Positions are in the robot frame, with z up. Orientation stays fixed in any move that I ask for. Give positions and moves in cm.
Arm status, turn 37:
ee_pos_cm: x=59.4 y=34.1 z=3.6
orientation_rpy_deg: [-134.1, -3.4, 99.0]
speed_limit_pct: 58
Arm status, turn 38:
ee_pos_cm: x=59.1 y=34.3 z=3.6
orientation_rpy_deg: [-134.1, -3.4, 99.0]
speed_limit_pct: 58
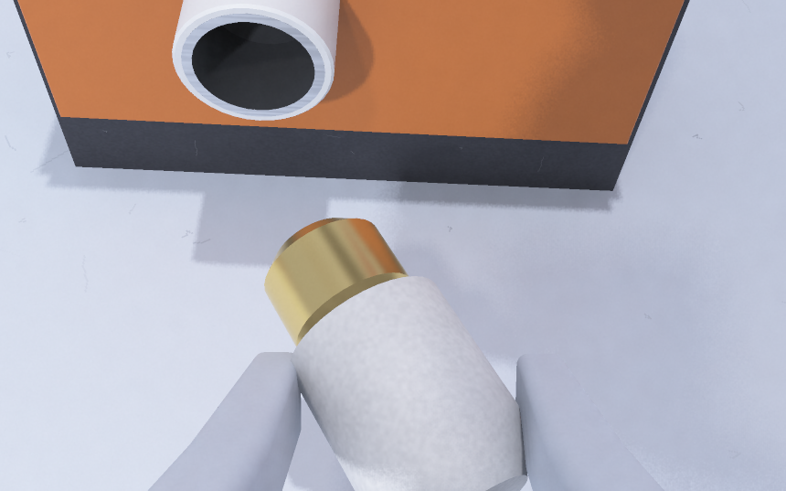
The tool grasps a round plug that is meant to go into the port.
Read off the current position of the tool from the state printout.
x=59.1 y=34.3 z=3.6
